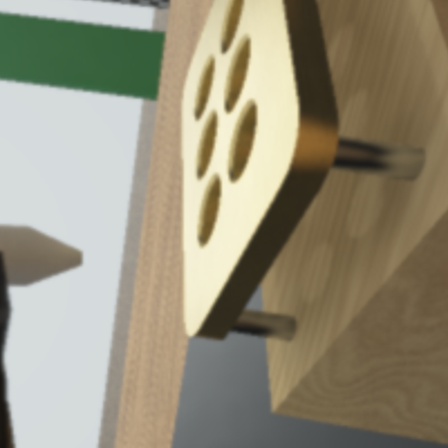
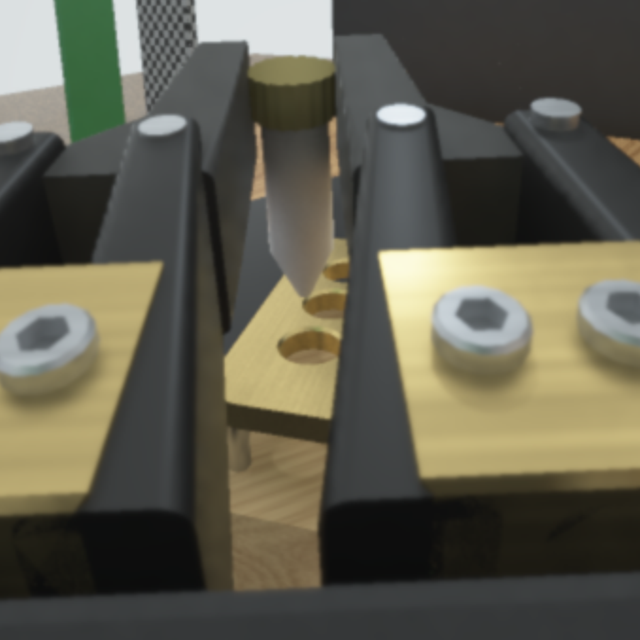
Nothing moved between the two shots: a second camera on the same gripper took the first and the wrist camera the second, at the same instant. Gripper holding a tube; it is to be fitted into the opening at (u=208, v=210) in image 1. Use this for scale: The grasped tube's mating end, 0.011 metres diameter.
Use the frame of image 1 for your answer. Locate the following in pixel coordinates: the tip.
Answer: [81, 258]

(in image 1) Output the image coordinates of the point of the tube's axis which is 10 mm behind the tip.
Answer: [25, 256]

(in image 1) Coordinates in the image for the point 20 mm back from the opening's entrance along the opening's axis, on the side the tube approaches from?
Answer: [105, 195]

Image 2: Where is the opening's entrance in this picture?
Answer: [311, 344]

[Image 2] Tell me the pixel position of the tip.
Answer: [304, 292]

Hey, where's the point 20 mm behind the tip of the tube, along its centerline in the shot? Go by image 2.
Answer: [298, 194]

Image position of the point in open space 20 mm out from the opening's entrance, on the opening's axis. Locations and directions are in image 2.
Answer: [307, 260]

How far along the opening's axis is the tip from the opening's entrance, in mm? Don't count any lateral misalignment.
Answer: 24 mm

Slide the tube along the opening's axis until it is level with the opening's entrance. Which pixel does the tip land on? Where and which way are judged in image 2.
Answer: [309, 413]

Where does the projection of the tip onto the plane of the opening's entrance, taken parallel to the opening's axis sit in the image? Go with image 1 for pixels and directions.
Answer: [223, 281]

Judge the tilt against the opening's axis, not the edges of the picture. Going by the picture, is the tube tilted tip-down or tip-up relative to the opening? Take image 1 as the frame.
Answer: tip-up

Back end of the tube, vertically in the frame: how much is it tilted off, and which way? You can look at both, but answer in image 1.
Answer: 6°, down

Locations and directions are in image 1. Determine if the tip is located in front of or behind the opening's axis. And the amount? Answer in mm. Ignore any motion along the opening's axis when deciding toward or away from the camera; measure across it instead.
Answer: 19 mm in front

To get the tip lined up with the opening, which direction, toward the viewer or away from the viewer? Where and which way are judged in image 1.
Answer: Away

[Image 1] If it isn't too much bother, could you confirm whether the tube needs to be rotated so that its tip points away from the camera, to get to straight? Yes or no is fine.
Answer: No

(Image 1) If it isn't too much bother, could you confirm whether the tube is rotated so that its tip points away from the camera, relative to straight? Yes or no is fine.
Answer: Yes
